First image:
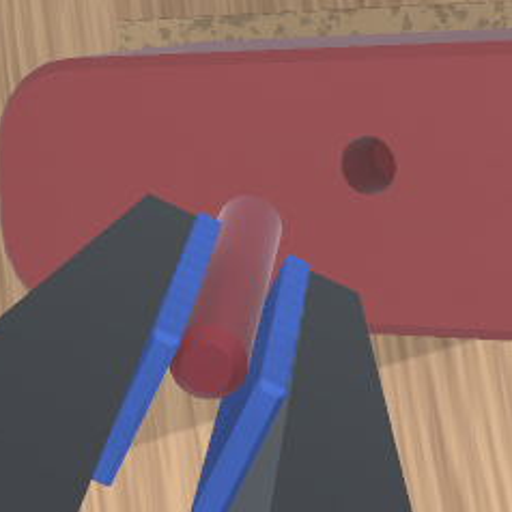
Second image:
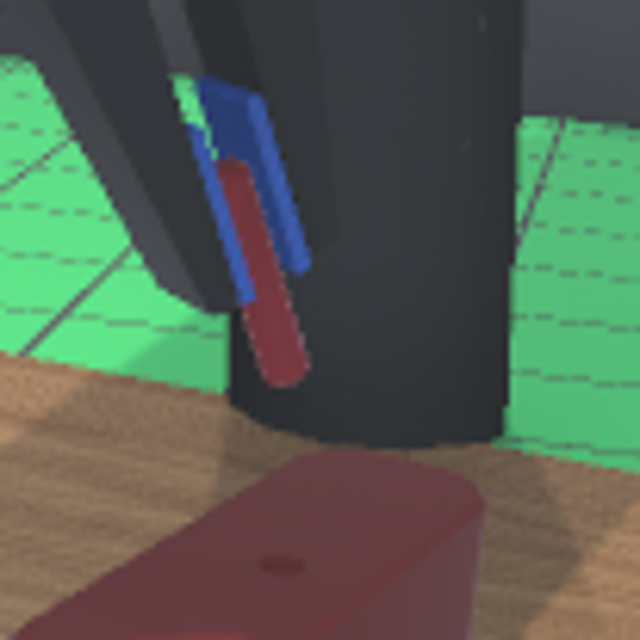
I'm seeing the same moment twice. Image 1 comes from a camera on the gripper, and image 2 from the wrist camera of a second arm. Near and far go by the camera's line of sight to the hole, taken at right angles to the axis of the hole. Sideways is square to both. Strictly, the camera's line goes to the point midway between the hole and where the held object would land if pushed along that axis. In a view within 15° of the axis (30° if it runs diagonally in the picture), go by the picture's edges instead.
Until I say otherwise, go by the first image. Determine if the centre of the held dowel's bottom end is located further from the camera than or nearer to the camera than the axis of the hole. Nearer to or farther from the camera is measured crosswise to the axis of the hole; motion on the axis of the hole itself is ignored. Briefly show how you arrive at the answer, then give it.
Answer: The first image: tip at [250, 222], hole at [368, 165]
The second image: tip at [288, 378], hole at [281, 565]
Let g be the gap along the axis, d the offset away from the first image's camera, and s the offset downward in the first image
s ≈ 1.3 mm
In the first image it looks 11.9 mm out along the axis: 0.41 g + 0.91 d - 0.01 s = 11.9
In the second image it looks 23.0 mm out along the axis: 0.93 g + 0.37 d + 0.04 s = 23.0
Solving: g = 23.7 mm, d = 2.4 mm
Answer: further

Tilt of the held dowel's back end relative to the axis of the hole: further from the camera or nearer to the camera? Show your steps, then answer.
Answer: Tip at [250, 222]
20 mm back along its center line: [221, 316]
If it were straight, that would be at [137, 263]
The difference has a component of 53.2 px nearer to the camera
At about 10.74 px/mm, that's 53.2 / 10.74 = 5.0 mm
Its back end leans asin(5.0 / 20) = 14° that way, so its tip points further from the camera
Answer: nearer
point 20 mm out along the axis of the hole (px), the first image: [286, 193]
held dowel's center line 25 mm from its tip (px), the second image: [231, 195]
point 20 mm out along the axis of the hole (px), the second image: [293, 415]
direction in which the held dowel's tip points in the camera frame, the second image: [0.27, 0.73, 0.63]
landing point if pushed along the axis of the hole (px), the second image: [274, 557]
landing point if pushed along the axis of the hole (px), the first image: [352, 184]

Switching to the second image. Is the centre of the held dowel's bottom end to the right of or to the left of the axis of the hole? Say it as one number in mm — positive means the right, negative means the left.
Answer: -1.0

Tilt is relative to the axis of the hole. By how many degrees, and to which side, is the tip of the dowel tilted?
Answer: 19° to the right

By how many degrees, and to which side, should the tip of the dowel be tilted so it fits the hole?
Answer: 19° to the left

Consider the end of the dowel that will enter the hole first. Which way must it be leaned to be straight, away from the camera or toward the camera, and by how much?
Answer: Toward the camera, 13°
